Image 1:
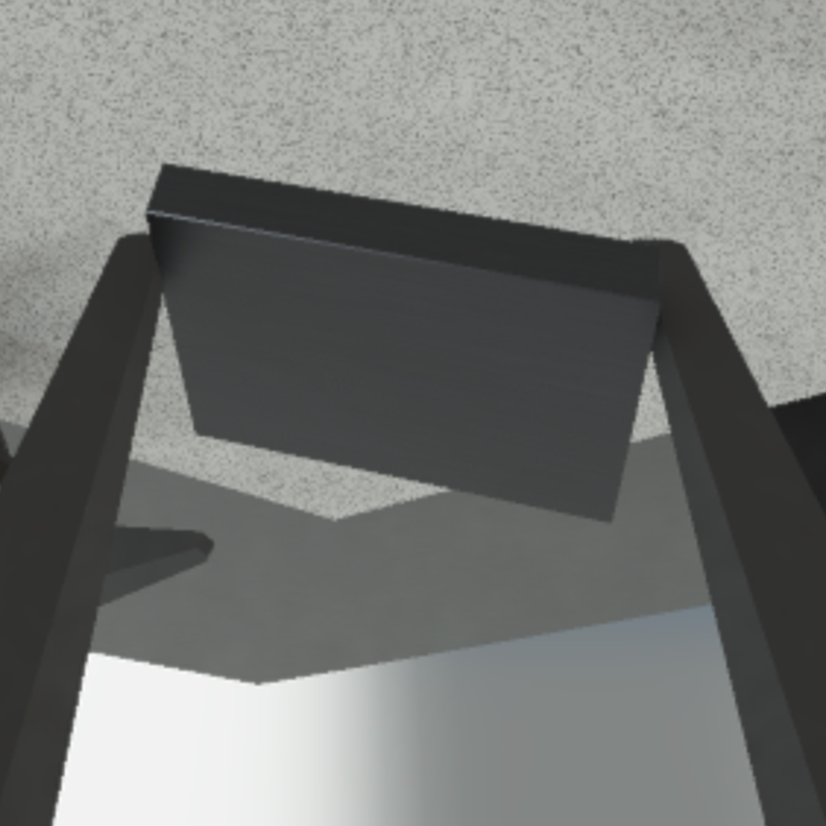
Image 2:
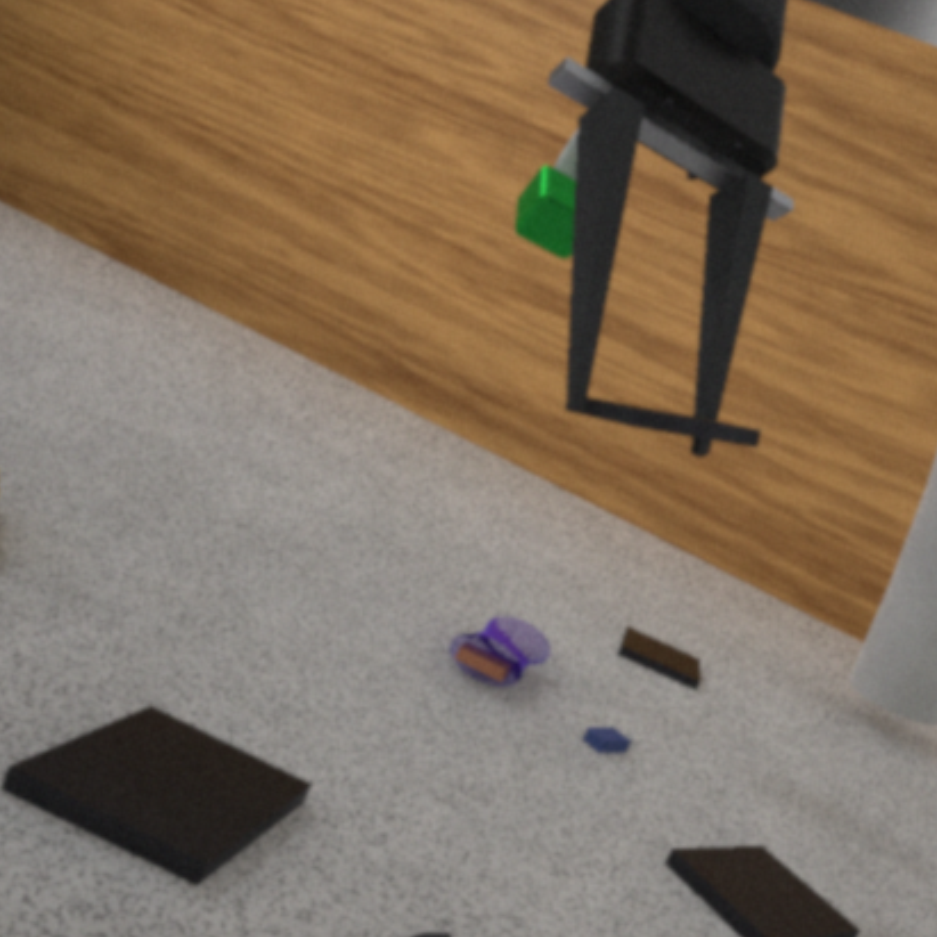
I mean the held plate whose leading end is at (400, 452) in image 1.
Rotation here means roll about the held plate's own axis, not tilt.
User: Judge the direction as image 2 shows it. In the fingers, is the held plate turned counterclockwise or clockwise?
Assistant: Counterclockwise

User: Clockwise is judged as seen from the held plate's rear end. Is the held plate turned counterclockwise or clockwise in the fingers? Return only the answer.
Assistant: Clockwise

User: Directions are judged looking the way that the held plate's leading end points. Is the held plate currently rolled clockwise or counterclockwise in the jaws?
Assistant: Clockwise
